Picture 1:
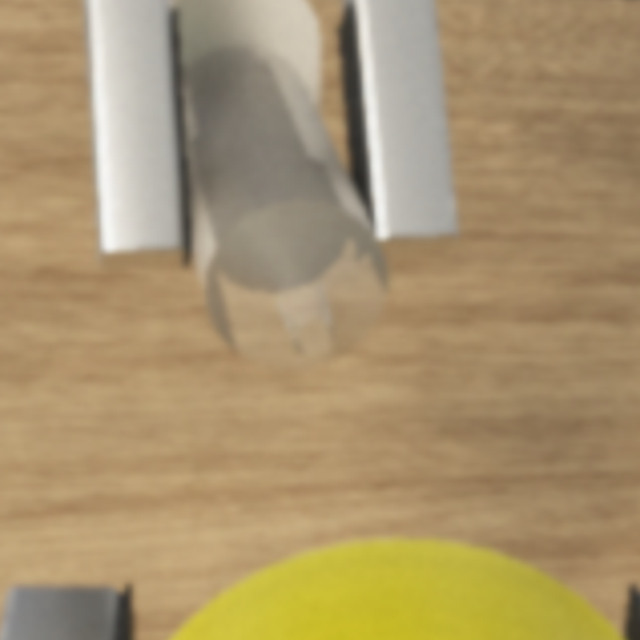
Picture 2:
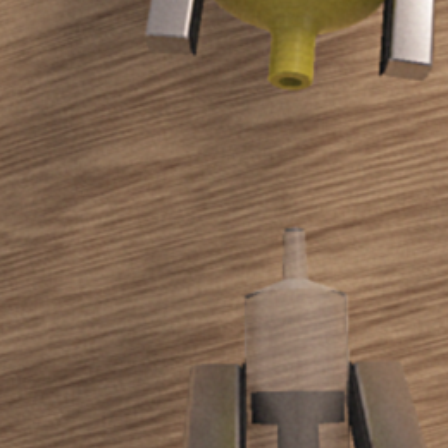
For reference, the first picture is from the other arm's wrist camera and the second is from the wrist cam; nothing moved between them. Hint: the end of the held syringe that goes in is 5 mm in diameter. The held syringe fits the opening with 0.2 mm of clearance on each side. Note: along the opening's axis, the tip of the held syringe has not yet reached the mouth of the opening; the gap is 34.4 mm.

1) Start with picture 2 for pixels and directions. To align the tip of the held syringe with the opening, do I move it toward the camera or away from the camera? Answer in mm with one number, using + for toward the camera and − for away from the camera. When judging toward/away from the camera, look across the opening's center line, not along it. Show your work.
Picture 2: tip at (294,229), opening at (290,82)
Picture 1: tip at (314,338), opening at (365,595)
Let g be the gap along the axis, d the offset away from picture 2's camera, and s the offset to the right in picture 2
s ≈ 2.8 mm
In picture 2 it looks 28.5 mm out along the axis: 0.92 g + 0.4 d = 28.5
In picture 1 it looks 25.9 mm out along the axis: 0.55 g - 0.82 d + 0.14 s = 25.9
Solving: g = 34.5 mm, d = -8.0 mm
So: -8.0
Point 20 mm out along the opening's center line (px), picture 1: (349,479)
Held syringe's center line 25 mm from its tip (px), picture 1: (282,243)
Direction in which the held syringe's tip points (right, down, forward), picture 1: [0.12, 0.52, -0.85]
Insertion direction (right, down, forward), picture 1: [0.03, 0.52, -0.85]
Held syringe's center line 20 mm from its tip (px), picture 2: (296,332)
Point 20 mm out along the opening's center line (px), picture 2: (284,170)
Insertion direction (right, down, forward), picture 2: [0.07, -0.99, 0.10]
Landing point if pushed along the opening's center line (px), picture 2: (304,68)
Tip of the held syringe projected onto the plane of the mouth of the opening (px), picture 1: (336,516)
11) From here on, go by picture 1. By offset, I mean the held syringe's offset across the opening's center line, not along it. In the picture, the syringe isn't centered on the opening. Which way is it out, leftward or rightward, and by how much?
Leftward, 1.5 mm
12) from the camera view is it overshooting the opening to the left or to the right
to the left
